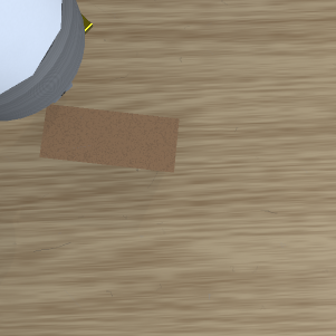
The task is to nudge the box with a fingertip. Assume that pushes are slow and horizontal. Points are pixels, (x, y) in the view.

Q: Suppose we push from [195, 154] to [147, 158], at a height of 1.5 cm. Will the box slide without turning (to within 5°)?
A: No.
